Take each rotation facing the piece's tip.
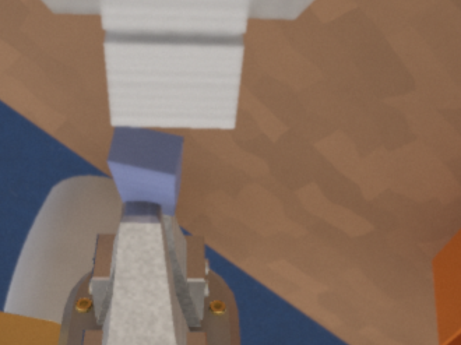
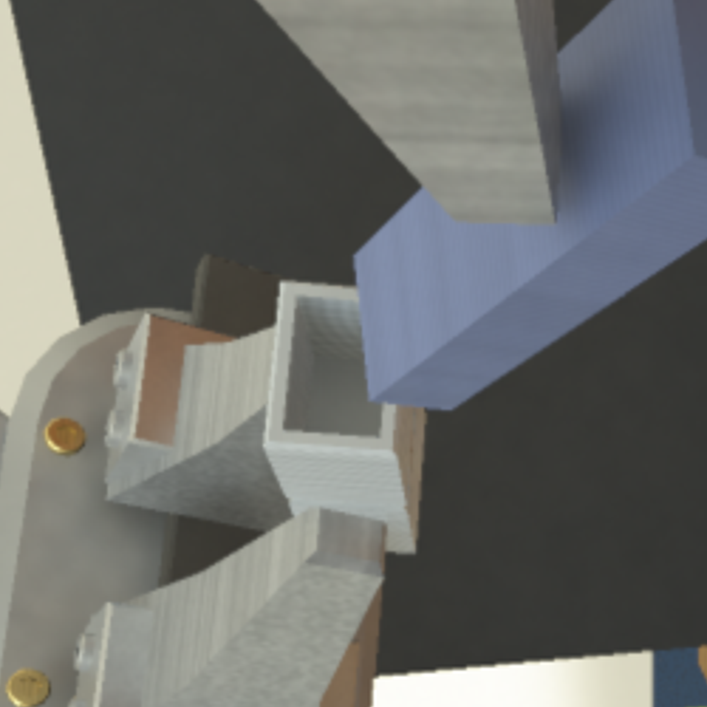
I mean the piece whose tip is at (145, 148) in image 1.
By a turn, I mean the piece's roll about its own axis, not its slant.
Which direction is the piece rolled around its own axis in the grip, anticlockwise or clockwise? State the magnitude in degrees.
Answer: Clockwise, 11 deg
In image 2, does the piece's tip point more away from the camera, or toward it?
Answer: Away
